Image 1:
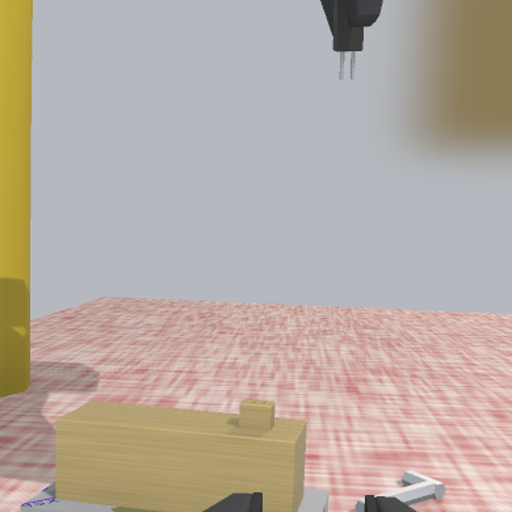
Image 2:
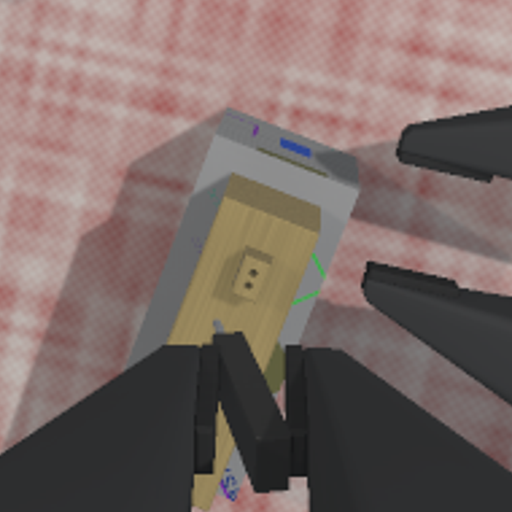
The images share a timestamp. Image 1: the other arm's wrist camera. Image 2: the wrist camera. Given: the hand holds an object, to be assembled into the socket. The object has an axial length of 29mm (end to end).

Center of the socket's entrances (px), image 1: (257, 402)
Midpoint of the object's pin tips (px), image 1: (347, 79)
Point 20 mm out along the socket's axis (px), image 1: (260, 319)
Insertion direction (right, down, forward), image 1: [-0.04, 0.99, 0.12]
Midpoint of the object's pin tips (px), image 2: (216, 332)
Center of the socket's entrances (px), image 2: (250, 279)
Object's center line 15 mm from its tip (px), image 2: (243, 394)
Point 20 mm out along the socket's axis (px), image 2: (243, 317)
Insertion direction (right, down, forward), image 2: [0.11, -0.10, 0.99]
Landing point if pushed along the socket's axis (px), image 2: (254, 183)
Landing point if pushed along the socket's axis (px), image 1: (330, 402)
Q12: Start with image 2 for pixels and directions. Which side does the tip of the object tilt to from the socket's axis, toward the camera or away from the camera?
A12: Toward
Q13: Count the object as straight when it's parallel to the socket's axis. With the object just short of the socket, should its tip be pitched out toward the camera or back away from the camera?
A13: Back away from the camera
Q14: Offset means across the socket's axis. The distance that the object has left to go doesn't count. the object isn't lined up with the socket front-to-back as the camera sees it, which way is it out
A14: forward, toward the camera
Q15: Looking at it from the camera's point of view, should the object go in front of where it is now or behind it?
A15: behind
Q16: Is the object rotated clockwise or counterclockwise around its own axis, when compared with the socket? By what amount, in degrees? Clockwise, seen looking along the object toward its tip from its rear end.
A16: Can't tell exactly from this view: somewhere between 5° clockwise and 27° counterclockwise. I'd look again from closer, or from another side.
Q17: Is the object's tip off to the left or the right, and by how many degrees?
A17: The left, 17°
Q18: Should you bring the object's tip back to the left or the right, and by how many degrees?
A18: The right, 17°
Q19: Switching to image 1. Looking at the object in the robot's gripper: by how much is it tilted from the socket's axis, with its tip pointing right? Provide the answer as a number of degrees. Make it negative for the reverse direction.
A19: 2
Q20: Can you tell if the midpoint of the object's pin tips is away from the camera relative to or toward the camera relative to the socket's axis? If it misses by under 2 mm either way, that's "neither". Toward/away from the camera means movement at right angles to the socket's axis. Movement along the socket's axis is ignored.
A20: Away
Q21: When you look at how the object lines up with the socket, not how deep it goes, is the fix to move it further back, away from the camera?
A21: No
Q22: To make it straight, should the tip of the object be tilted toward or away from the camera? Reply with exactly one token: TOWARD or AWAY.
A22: TOWARD
